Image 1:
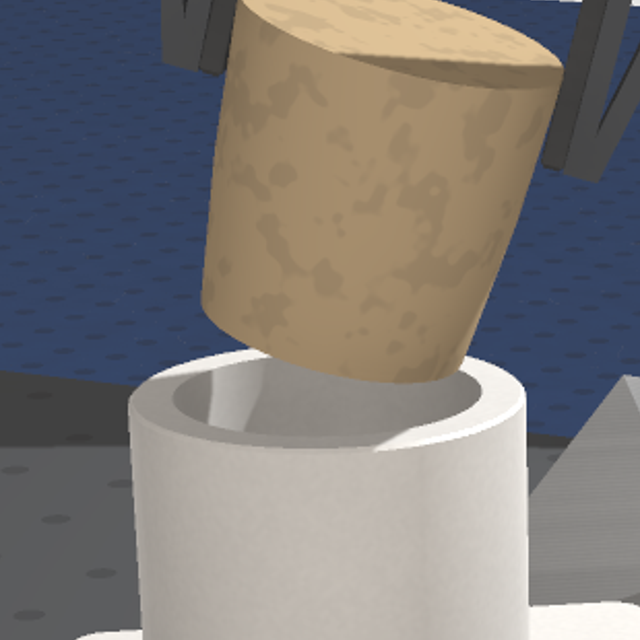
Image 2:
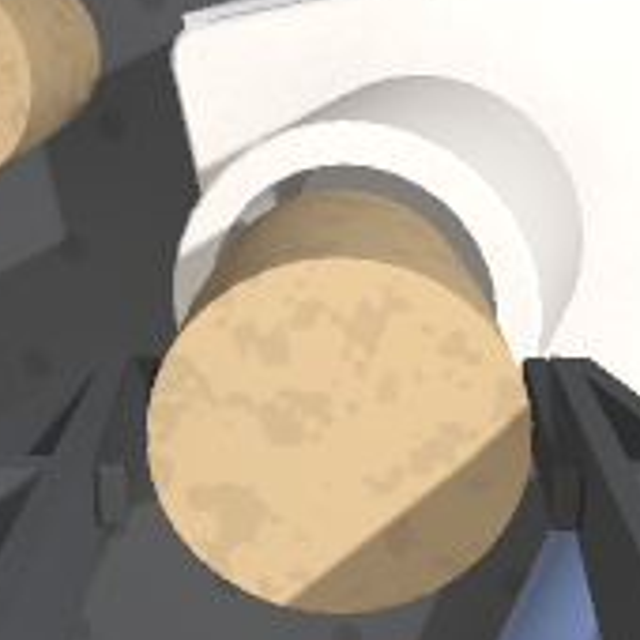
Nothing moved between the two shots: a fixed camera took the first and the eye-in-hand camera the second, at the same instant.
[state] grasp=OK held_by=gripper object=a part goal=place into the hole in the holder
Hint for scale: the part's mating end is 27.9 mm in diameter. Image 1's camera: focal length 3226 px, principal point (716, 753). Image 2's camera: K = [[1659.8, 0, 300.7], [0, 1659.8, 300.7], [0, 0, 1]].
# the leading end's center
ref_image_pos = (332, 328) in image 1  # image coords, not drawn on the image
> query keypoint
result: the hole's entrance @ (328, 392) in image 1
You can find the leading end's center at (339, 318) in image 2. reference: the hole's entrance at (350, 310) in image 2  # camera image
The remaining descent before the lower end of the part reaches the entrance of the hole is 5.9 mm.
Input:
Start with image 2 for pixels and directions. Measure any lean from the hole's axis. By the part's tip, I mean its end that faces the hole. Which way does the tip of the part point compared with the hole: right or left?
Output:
Left
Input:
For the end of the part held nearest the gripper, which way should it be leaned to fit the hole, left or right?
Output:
left
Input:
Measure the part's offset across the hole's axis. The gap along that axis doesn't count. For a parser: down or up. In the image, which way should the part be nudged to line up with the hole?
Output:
down
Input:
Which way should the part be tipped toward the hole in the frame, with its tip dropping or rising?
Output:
dropping
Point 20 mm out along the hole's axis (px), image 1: (319, 180)
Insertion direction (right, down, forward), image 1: [-0.01, 0.93, 0.38]
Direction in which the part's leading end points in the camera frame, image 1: [-0.27, 0.87, 0.41]
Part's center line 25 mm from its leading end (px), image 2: (339, 422)
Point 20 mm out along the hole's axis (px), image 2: (290, 372)
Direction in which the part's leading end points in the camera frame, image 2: [0.02, -0.32, 0.95]
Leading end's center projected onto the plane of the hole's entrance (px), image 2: (355, 301)
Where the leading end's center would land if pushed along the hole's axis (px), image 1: (335, 390)
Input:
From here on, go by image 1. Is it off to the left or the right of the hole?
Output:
right
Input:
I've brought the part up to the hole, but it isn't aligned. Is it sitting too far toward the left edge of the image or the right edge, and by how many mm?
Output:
The right edge, 0.7 mm
